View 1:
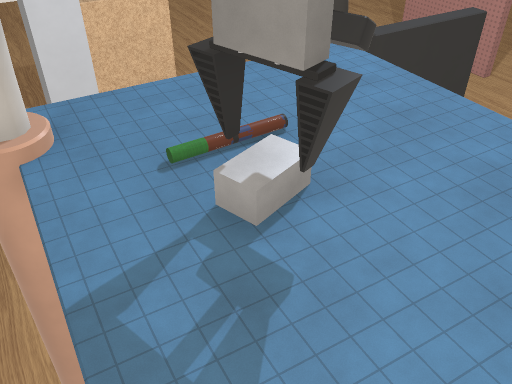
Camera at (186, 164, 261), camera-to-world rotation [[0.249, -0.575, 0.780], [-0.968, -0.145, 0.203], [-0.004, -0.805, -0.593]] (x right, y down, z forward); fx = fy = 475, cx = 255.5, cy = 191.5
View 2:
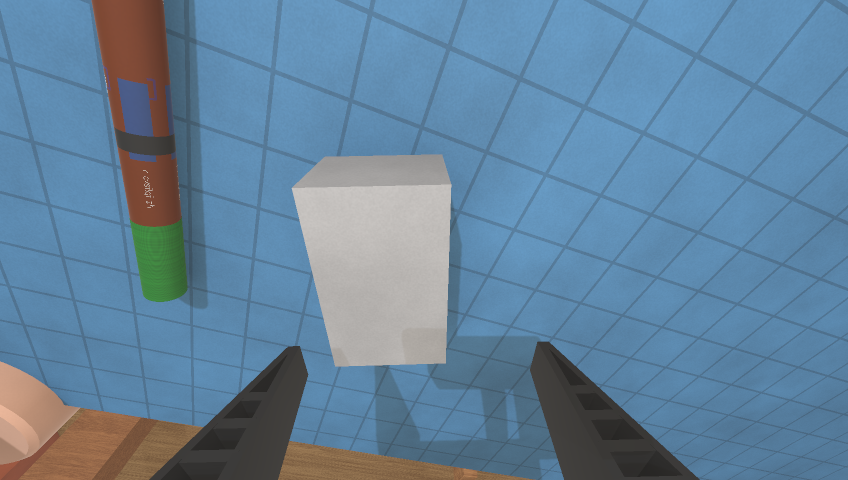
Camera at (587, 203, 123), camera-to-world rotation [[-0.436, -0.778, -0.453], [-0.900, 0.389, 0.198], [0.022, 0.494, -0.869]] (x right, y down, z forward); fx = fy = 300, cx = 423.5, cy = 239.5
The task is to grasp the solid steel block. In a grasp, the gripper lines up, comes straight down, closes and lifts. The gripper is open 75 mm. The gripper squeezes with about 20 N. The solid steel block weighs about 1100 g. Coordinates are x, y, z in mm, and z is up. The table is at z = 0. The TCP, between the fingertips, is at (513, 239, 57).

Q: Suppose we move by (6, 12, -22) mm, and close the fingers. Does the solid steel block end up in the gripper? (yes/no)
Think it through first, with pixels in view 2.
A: Open fingertips: (287, 312) and (480, 309)
Their height above the table: 34 mm
Way in: clear.
The fingers overlap it by 3 mm from their tips.
Width at the pads: 47 mm
Once gripped, the pads press on it head-on.
Weight: about 1100 g
Center of mass: (387, 263), 12 mm horizontally from the middle of where it's gripped
The pads can hold that.
Answer: yes

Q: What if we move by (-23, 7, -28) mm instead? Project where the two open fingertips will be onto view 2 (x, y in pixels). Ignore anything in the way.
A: (343, 342) and (511, 339)

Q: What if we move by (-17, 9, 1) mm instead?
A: (312, 398) and (523, 394)

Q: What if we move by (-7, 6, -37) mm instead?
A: (331, 304) and (497, 301)

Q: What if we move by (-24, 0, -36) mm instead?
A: (360, 326) and (521, 324)

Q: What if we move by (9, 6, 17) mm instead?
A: (241, 402) and (522, 396)

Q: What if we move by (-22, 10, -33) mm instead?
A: (337, 335) and (500, 332)

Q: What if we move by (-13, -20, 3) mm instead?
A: (376, 374) and (605, 369)

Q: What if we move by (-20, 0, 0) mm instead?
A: (339, 394) and (548, 390)
